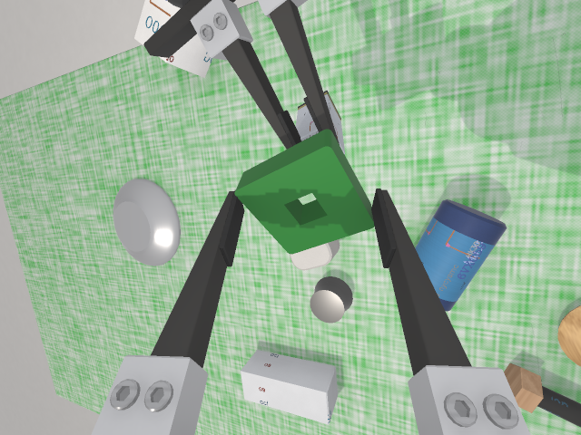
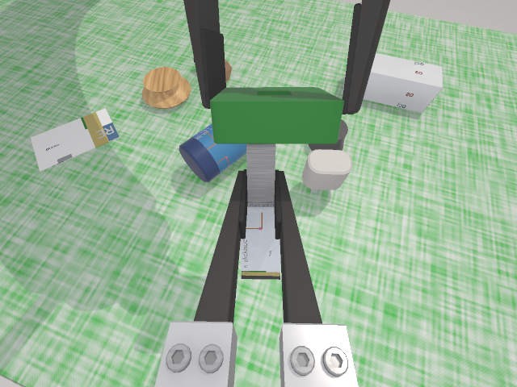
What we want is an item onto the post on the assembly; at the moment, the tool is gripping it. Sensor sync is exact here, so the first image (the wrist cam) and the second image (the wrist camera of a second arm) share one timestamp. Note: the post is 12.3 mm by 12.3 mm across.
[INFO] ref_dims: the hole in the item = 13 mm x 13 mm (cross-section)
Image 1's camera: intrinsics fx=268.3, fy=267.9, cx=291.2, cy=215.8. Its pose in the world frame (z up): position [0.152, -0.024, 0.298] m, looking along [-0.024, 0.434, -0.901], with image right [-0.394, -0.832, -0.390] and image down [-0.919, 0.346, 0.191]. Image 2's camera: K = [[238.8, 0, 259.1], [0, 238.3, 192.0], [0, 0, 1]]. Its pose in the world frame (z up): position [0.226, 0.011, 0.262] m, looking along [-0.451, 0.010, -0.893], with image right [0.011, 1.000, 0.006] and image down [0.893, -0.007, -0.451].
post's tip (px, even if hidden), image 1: (319, 180)
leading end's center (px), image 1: (307, 189)
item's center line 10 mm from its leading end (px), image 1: (306, 204)
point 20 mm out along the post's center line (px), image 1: (319, 210)
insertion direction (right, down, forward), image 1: [0.07, -0.71, 0.70]
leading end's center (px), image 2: (273, 128)
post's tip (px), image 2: (261, 141)
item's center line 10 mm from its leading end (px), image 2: (273, 103)
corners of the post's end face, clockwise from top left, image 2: (249, 138), (273, 138), (273, 144), (248, 144)
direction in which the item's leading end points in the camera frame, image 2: [0.00, 0.87, 0.49]
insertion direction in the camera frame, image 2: [0.00, 0.90, 0.44]
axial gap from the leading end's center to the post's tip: 6.0 mm
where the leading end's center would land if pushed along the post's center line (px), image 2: (272, 142)
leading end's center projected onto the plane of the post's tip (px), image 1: (308, 181)

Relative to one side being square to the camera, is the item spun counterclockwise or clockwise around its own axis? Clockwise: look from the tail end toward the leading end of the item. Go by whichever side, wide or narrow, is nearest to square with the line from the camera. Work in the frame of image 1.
counterclockwise

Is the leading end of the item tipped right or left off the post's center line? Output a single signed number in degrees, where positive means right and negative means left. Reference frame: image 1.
2

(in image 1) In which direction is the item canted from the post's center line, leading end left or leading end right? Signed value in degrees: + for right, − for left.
2

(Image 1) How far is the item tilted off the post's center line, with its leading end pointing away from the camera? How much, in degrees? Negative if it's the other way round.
3

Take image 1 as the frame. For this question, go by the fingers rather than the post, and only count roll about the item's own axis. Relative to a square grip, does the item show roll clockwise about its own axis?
no

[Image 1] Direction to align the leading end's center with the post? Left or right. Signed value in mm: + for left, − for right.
-5.3

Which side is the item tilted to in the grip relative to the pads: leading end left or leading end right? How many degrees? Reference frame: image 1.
right, 3 degrees
